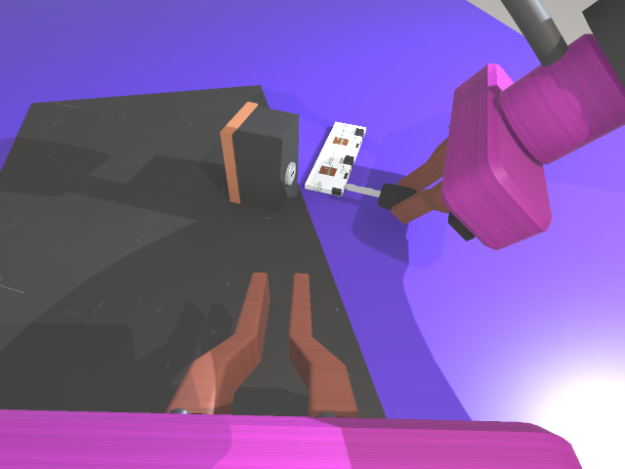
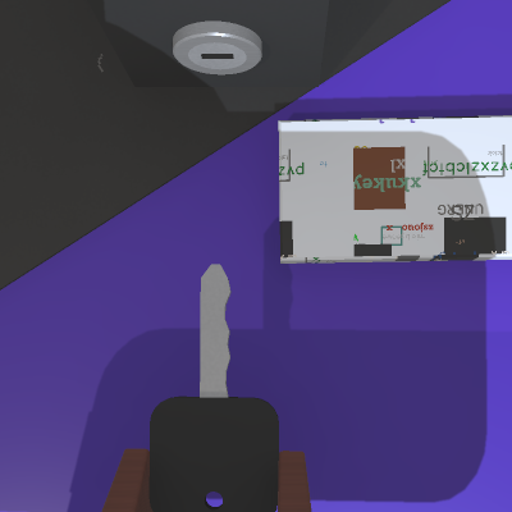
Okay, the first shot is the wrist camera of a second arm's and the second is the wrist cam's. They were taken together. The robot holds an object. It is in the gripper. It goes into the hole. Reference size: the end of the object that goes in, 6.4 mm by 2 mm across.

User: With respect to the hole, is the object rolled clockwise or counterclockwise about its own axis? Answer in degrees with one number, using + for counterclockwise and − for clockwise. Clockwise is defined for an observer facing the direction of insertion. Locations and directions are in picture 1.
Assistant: 0
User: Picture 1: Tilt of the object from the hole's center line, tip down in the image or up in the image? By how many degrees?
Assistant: 0°
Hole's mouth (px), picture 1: [292, 173]
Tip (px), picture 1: [344, 185]
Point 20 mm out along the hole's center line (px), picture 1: [315, 179]
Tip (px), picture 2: [216, 264]
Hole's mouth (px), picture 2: [217, 56]
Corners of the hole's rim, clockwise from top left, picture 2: [200, 53], [233, 53], [234, 59], [202, 59]
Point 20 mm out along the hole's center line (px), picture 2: [216, 151]
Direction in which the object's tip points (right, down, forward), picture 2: [0.01, -1.00, -0.04]
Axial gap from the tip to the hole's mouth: 4.42 cm
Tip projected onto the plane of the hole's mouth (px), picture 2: [217, 56]
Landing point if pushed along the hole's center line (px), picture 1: [292, 173]
